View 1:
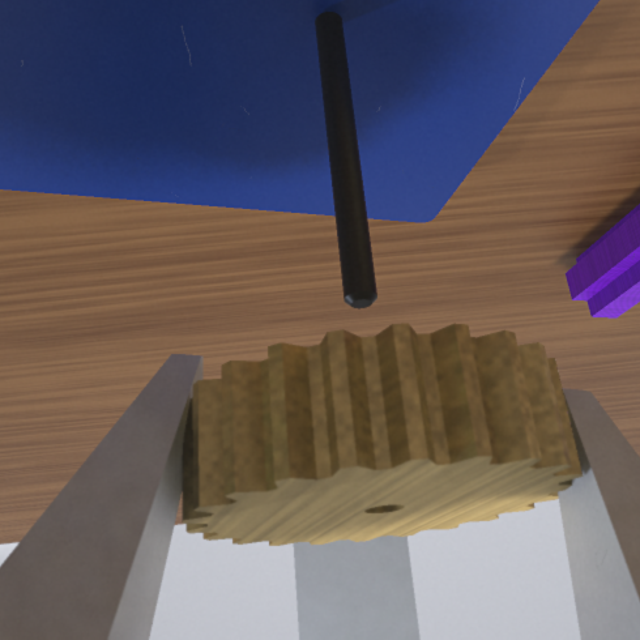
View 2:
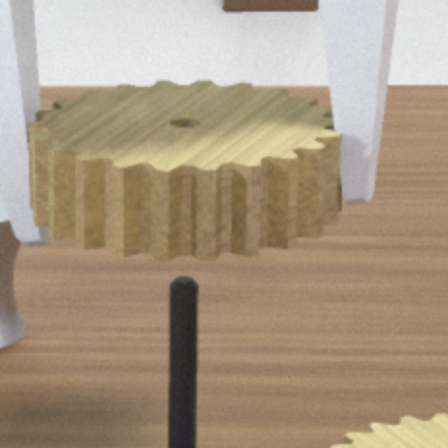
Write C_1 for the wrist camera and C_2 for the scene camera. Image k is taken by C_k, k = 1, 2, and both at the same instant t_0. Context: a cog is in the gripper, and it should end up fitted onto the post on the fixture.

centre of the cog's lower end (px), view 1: (371, 397)
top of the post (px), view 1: (361, 304)
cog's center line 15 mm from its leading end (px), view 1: (384, 505)
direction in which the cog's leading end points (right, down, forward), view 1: [-0.11, -0.87, 0.47]
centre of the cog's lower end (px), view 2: (184, 209)
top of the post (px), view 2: (183, 279)
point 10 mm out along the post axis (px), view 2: (184, 224)
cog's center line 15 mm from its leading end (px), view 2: (185, 125)
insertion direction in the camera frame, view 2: [0.05, 0.92, 0.39]
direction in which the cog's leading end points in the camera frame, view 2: [0.05, 0.92, 0.39]
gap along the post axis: 13.6 mm
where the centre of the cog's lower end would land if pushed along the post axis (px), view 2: (183, 284)
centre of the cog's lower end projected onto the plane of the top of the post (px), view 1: (361, 311)
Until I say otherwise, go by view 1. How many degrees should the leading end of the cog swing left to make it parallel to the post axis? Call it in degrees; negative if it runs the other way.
0
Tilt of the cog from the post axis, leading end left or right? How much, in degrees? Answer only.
0°
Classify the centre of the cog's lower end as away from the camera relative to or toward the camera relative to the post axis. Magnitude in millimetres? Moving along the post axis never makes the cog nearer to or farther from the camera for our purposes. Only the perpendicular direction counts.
away, 2.6 mm
